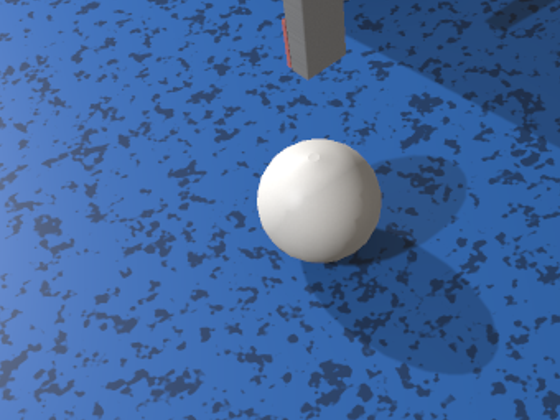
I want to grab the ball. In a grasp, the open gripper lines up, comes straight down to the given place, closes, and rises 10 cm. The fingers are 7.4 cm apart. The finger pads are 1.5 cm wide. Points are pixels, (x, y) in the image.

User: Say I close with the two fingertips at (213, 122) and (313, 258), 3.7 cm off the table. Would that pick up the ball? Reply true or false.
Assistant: false
